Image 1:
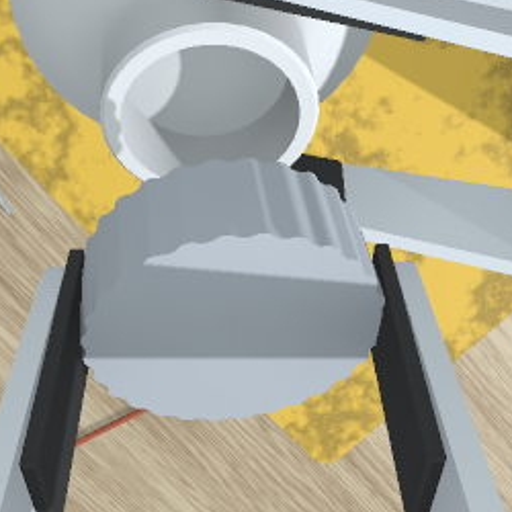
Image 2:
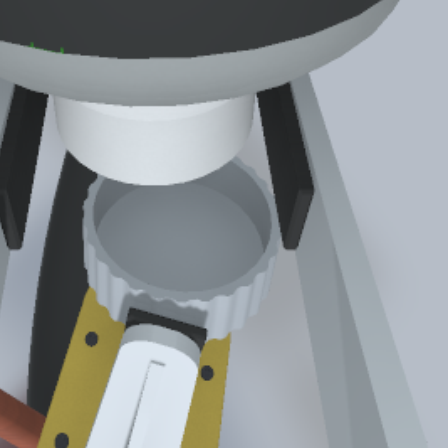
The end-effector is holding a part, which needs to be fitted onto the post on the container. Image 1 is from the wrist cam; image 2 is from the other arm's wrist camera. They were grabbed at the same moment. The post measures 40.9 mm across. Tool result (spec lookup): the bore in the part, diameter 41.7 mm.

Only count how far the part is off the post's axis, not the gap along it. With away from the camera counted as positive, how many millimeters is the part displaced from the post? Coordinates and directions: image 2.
-1.6 mm

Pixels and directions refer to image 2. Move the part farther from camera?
Yes

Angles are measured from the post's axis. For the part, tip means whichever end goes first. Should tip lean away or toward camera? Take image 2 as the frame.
toward

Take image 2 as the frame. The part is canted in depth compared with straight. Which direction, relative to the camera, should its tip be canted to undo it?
Toward the camera

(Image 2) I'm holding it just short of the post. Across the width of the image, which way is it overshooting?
To the right.

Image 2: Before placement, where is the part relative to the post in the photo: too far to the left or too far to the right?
It's too far to the right.

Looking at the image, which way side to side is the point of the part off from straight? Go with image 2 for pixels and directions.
Right

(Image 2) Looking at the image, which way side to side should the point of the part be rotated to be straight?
Left

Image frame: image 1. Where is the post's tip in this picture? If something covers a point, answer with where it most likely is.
(210, 122)

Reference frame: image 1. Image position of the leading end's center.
(224, 266)

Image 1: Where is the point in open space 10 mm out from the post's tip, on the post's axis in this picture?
(213, 158)

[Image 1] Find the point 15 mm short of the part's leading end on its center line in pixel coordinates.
(235, 339)

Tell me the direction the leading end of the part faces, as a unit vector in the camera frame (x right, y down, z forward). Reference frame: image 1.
[-0.12, -0.72, 0.68]

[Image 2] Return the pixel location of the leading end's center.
(182, 209)

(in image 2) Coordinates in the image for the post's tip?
(154, 110)

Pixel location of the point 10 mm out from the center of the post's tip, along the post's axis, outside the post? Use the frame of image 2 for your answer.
(155, 144)

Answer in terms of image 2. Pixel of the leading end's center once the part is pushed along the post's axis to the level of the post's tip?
(184, 116)

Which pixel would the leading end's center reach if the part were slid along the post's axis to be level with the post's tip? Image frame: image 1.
(213, 148)
